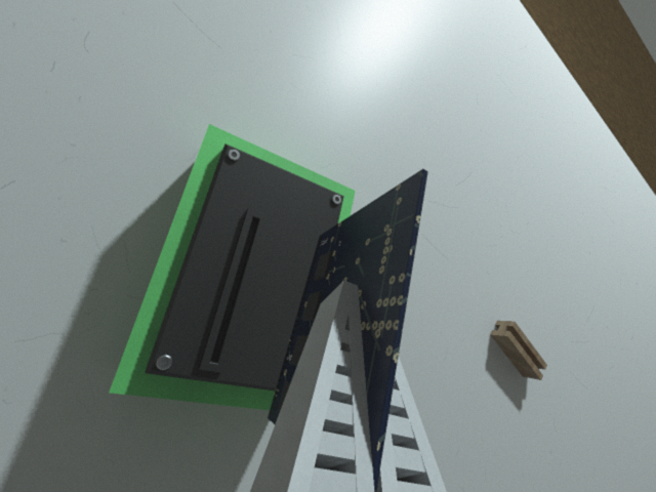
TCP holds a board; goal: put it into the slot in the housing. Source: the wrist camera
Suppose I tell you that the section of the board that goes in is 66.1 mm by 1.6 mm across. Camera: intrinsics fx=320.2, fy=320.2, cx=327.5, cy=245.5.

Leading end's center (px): [297, 318]
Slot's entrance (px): [236, 285]
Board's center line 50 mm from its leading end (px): [374, 310]
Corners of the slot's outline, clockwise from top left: [253, 216], [259, 218], [217, 363], [209, 362]
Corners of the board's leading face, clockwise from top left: [318, 238], [322, 239], [272, 414], [268, 413]
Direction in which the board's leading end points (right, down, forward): [-0.43, 0.23, 0.87]
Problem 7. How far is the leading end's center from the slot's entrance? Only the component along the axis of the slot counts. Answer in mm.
Unclear from nearly end-on: about 33 to 50 mm. A look from the side would settle it.
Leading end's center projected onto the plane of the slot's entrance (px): [265, 315]
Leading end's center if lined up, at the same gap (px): [261, 279]
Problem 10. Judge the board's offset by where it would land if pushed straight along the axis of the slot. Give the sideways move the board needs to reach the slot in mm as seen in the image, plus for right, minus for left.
-14.0 mm
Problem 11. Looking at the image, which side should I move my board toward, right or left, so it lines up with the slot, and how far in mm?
Left, 14.0 mm
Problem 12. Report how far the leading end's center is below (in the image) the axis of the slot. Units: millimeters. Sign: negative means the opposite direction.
13.3
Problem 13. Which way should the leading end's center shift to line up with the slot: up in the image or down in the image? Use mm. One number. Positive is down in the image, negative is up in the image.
-13.3
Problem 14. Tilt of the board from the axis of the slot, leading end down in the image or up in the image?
Down
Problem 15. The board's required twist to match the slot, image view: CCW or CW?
CCW
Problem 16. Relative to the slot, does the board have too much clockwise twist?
Yes.
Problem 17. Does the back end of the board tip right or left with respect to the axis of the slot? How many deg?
Left, 2°
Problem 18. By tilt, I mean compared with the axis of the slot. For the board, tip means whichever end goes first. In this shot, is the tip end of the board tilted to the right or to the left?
It's tilted to the right.
